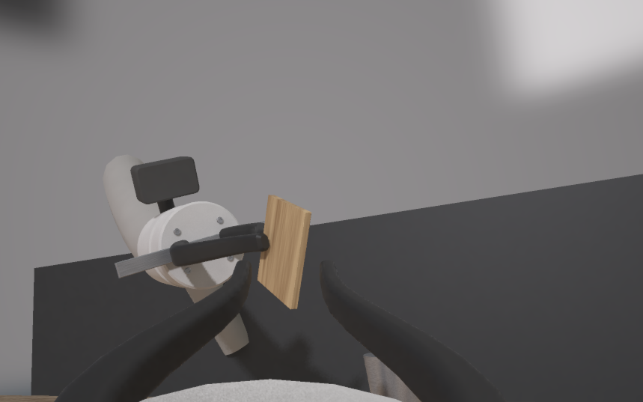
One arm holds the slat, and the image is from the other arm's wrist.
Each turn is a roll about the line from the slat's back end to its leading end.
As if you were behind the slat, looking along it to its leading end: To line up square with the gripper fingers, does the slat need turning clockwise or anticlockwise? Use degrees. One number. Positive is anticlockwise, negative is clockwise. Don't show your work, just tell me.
-15.6
